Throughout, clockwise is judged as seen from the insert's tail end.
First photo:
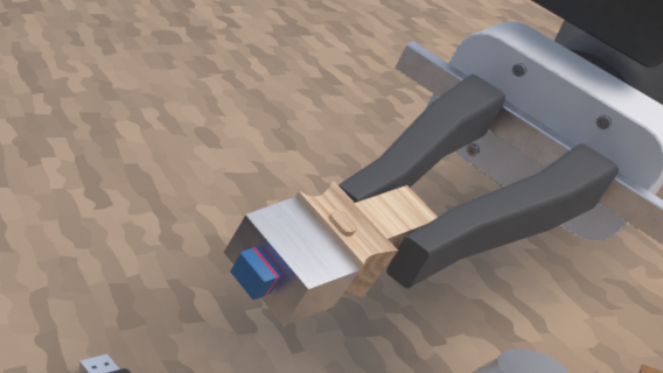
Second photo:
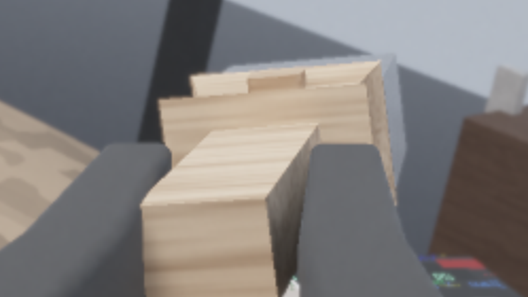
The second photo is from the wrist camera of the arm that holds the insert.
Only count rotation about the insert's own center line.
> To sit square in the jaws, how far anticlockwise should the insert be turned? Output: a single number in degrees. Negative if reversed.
-6
